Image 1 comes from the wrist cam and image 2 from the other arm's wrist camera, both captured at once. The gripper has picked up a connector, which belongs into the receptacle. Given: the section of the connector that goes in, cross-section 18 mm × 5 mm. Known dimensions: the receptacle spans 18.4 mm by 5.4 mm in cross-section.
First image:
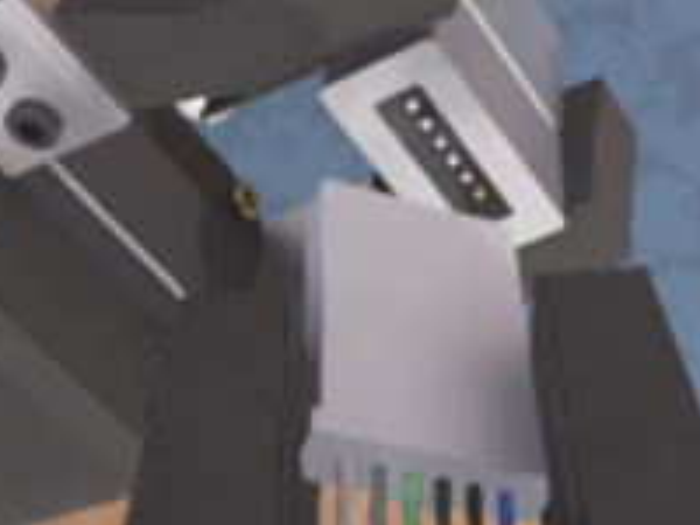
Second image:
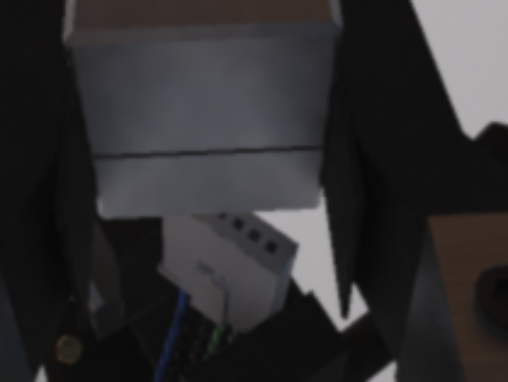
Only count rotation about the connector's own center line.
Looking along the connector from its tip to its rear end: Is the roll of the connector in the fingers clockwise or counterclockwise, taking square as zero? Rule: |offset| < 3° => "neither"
Counterclockwise
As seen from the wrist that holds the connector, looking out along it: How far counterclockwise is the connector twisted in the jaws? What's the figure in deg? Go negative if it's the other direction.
-23.2
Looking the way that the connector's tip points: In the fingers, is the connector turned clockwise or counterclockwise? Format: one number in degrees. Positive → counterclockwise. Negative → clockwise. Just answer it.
-23.2
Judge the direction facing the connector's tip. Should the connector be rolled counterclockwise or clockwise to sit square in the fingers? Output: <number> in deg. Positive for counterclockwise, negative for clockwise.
-23.2
